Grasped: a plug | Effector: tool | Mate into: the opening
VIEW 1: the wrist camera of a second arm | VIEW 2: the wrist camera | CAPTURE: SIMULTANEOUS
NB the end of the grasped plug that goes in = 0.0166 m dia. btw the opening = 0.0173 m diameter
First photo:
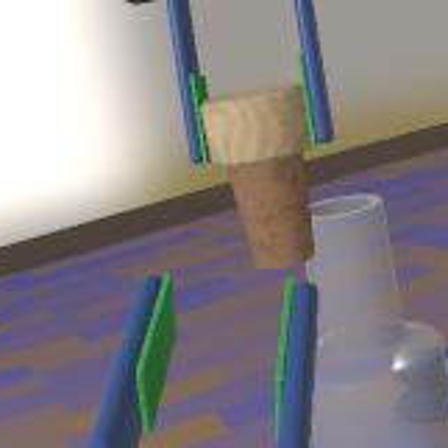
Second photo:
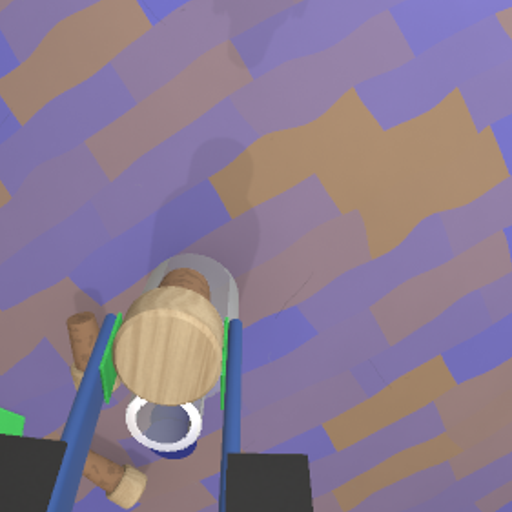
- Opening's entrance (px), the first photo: [338, 206]
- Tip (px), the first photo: [285, 259]
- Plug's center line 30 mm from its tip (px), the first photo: [258, 127]
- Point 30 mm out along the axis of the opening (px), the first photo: [317, 96]
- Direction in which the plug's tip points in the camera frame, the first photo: [0.18, 0.96, 0.23]
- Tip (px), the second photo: [184, 291]
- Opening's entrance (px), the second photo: [163, 422]
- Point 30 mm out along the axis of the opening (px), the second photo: [148, 488]
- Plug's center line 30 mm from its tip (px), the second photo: [170, 344]
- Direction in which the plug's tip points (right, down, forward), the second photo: [0.00, -0.36, 0.93]
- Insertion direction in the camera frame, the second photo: [0.00, -0.36, 0.93]
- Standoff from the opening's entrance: 0.2 mm
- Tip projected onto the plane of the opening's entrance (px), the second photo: [184, 291]
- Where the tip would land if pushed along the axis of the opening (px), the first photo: [285, 259]

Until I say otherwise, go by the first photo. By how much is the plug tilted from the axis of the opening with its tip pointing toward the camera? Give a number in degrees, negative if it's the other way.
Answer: 0

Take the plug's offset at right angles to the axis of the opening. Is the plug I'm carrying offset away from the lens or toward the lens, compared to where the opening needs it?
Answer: It's offset toward the lens.

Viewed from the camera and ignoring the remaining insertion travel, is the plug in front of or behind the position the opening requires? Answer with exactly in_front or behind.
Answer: in_front

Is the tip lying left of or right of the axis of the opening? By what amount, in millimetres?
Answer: Left, 15.2 mm

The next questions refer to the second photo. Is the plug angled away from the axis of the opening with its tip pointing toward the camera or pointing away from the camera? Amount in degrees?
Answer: 0°
